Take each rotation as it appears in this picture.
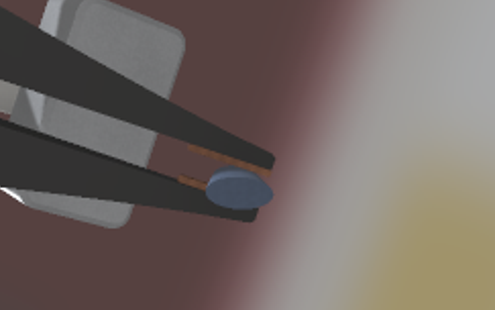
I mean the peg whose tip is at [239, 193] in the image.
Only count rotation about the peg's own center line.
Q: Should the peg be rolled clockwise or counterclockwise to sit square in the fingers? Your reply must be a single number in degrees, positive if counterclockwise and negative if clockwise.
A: -15
